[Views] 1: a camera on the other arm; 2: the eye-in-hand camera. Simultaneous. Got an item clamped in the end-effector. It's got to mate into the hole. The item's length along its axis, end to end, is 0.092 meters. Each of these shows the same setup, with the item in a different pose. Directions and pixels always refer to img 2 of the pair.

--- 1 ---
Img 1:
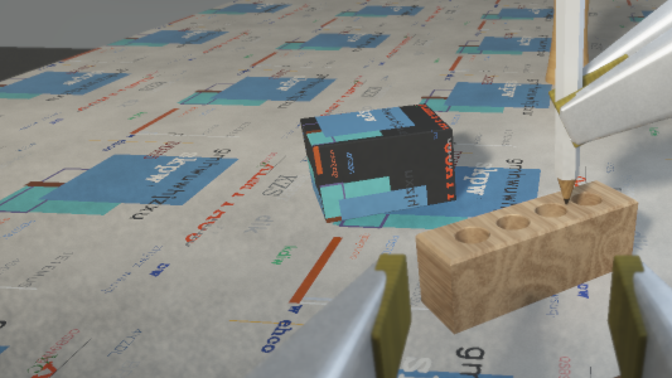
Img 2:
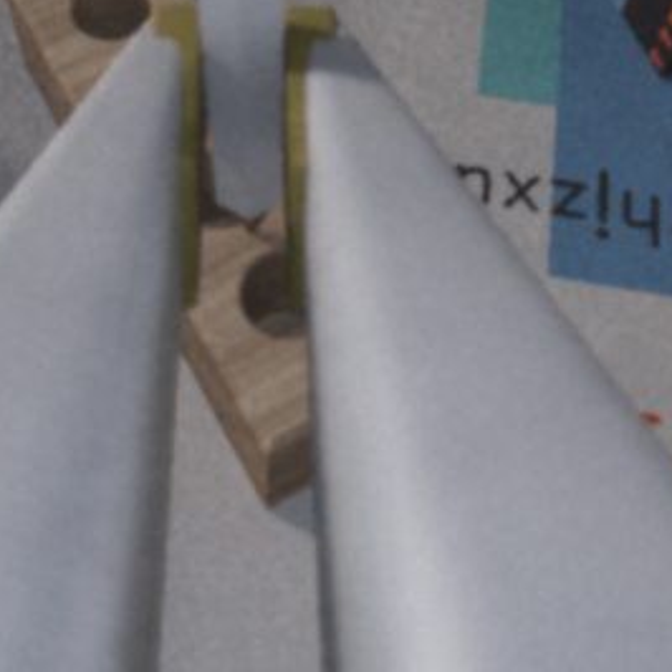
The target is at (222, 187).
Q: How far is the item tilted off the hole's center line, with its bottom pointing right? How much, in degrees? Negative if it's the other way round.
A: 1
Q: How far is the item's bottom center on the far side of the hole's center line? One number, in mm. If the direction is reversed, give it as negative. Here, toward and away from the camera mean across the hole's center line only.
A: -7.4
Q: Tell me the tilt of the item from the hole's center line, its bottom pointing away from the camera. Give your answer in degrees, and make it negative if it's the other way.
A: -2
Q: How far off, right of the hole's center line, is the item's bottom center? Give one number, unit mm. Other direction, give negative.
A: 4.0

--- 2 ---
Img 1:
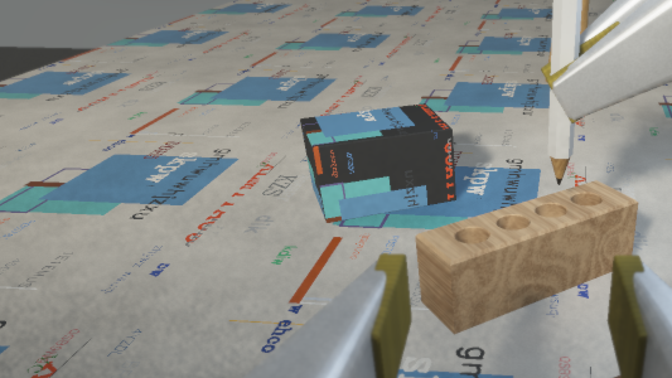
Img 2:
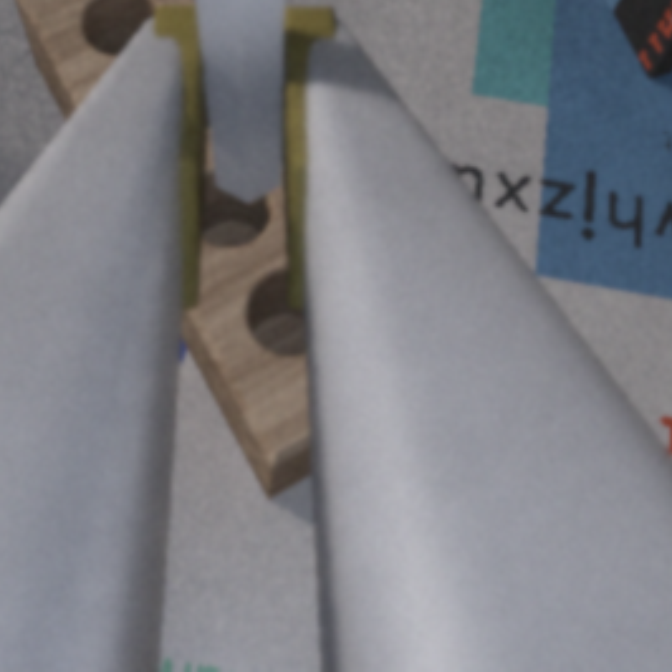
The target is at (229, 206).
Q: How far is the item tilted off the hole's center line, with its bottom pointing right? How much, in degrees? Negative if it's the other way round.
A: 1
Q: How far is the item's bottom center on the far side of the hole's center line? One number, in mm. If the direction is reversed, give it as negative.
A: -3.5
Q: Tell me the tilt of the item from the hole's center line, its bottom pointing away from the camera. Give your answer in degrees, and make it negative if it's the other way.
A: 0
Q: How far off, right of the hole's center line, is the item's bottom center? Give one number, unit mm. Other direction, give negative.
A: 3.1
